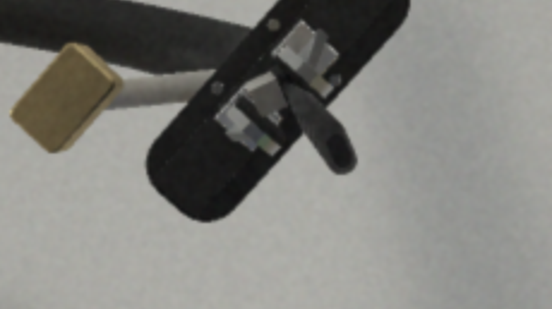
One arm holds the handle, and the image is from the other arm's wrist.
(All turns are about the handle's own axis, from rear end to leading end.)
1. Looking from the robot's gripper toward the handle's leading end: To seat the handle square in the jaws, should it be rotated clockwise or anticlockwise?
Clockwise
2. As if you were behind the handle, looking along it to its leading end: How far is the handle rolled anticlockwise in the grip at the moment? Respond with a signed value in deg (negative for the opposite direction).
23.5
